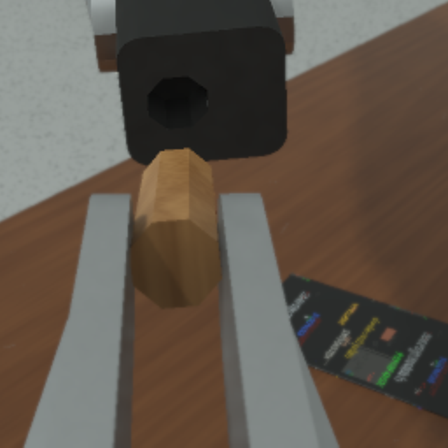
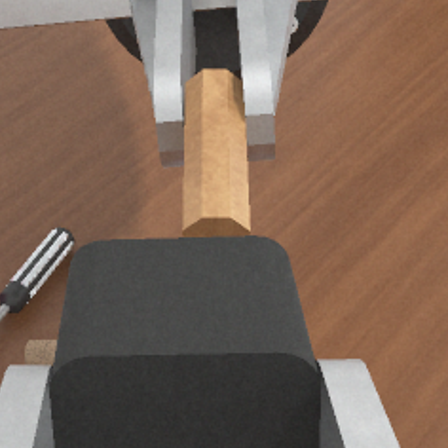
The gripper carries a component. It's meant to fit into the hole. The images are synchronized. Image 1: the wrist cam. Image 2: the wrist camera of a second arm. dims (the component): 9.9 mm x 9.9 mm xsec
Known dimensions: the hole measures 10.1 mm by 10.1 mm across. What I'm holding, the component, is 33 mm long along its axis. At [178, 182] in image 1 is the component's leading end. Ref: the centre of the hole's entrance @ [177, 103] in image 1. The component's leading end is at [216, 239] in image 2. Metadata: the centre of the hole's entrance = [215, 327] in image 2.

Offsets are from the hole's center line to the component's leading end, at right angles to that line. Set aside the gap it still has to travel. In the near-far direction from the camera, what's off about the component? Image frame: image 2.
It's too near the camera.

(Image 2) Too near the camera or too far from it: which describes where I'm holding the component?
Too near the camera.

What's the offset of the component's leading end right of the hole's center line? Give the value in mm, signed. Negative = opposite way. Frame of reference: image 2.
+1

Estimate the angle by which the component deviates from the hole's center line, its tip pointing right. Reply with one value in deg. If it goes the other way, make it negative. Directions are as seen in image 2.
-4.3

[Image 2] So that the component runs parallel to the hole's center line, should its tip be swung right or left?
Right

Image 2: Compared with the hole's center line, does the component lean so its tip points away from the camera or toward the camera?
Away

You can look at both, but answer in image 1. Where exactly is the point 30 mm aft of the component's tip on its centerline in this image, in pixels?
[175, 254]

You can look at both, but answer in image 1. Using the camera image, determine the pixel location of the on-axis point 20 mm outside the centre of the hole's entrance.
[186, 176]

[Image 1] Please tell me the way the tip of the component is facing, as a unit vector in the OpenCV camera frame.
[0.08, -0.10, 0.99]

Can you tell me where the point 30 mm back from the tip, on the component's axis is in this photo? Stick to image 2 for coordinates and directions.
[214, 103]

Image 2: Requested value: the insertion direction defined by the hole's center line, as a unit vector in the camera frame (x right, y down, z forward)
[-0.05, 0.39, -0.92]

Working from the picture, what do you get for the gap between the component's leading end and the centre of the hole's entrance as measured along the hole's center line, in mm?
23 mm

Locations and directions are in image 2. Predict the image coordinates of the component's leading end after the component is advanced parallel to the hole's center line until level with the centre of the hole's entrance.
[225, 320]

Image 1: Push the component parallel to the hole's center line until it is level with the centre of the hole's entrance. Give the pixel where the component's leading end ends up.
[169, 98]

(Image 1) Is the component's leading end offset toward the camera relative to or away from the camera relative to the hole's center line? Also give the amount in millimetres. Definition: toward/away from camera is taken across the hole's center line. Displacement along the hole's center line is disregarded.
Toward, 1 mm

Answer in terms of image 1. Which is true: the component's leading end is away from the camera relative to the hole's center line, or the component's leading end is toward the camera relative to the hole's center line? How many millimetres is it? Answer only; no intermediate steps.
Toward, 1 mm
